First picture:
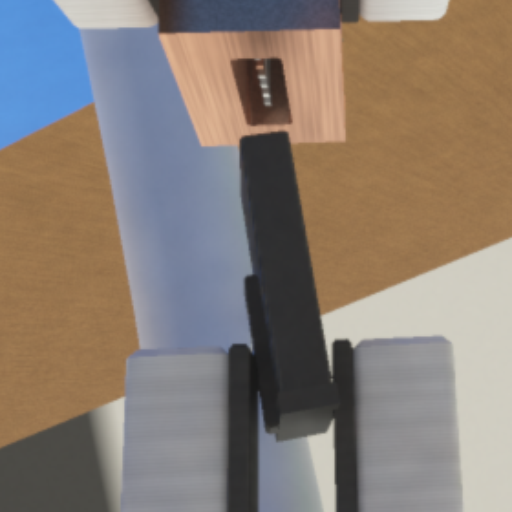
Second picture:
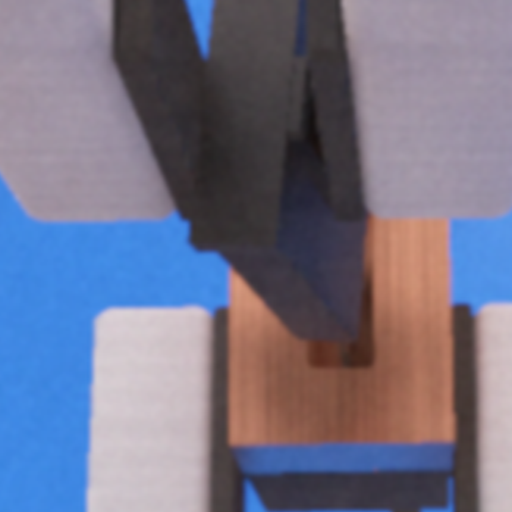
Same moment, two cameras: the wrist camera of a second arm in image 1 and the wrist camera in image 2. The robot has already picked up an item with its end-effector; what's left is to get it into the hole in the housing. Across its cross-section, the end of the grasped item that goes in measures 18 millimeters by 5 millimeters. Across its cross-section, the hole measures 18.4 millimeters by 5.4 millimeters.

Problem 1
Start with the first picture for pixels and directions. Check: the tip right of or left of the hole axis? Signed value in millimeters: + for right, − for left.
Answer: 0
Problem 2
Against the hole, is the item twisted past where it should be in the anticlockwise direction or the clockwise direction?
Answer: clockwise
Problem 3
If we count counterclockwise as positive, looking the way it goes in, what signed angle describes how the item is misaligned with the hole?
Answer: -6°
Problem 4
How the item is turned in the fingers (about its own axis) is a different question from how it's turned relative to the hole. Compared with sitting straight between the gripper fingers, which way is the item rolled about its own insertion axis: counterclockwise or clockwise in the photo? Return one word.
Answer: clockwise
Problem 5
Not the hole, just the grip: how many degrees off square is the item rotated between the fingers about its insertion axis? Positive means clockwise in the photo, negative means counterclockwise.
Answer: 6°
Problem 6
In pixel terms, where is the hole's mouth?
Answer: (263, 94)
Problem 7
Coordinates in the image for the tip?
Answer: (262, 164)
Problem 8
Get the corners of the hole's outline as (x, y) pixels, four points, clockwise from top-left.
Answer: (229, 59), (281, 57), (292, 124), (247, 126)
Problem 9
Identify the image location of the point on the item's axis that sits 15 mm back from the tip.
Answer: (284, 297)
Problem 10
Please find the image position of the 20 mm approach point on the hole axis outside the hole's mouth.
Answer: (264, 269)
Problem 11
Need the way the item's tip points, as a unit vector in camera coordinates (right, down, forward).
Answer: [-0.20, -0.92, 0.34]
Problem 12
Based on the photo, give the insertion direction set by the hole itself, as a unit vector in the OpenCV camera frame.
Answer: [-0.06, -0.93, 0.35]
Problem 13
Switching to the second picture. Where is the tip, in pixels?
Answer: (335, 227)
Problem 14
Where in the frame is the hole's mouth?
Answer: (339, 257)
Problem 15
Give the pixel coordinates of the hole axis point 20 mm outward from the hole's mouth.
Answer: (326, 176)
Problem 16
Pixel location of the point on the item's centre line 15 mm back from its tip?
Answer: (292, 162)
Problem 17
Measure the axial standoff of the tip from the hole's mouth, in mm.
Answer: 8
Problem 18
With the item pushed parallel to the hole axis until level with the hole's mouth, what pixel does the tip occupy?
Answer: (340, 258)
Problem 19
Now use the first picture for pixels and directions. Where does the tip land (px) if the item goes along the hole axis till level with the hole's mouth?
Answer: (262, 93)
